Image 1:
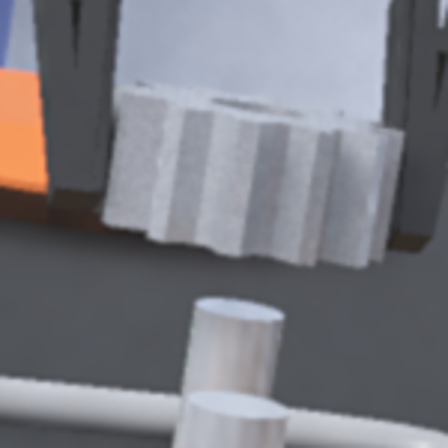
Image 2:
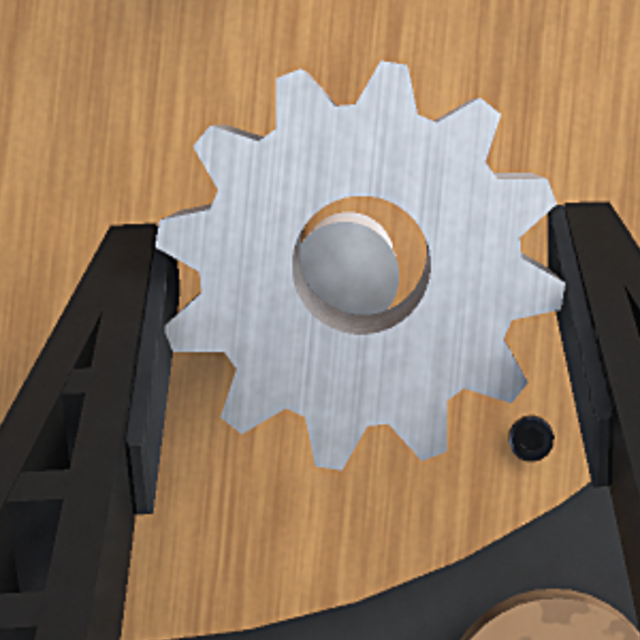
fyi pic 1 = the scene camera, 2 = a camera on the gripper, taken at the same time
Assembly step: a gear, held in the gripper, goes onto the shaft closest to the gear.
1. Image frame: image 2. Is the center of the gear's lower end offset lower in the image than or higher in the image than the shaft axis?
higher
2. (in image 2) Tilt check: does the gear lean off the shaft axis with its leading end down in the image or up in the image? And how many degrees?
up, 2°
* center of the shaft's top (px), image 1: (239, 309)
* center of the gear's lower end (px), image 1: (239, 235)
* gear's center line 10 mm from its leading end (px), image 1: (253, 145)
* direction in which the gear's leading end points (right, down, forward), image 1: [-0.17, 0.97, 0.16]
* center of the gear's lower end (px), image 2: (363, 251)
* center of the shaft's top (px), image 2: (344, 276)
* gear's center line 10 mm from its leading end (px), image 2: (362, 260)
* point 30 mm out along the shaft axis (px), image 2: (339, 301)
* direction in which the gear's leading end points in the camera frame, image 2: [-0.06, 0.02, 1.00]
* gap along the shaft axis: 8.6 mm
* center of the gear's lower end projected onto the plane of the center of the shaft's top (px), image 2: (363, 247)
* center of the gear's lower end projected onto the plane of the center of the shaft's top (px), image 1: (226, 312)
